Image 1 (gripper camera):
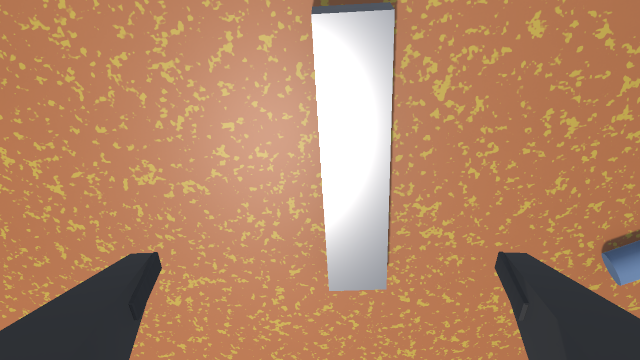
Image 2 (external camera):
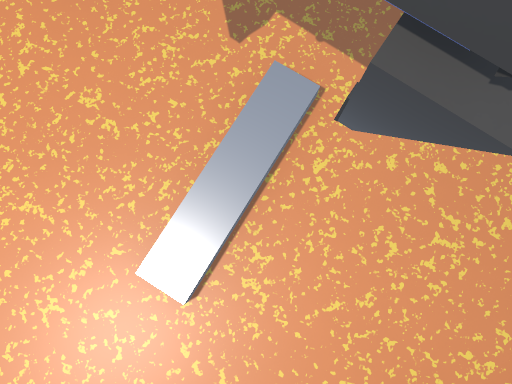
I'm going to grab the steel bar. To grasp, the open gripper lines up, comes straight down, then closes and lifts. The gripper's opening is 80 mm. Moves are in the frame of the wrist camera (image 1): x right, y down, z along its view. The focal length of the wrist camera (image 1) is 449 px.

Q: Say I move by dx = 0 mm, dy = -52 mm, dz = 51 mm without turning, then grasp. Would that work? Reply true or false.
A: false
